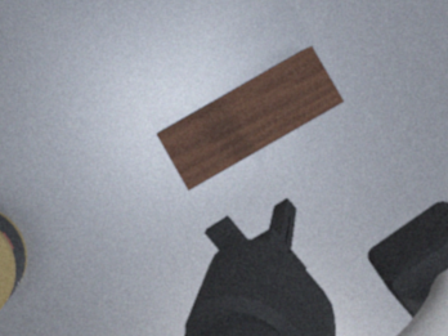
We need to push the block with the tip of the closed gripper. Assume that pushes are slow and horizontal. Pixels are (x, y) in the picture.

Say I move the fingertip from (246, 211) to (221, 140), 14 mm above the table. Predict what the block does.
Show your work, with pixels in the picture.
In the picture, it goes mostly up.
The center of mass is at (247, 117).
The push's line passes left of the center of mass.
Pushing up, left of the center of mass, turns it clockwise.
Answer: It slides, and turns clockwise by about 15° (seen from above).
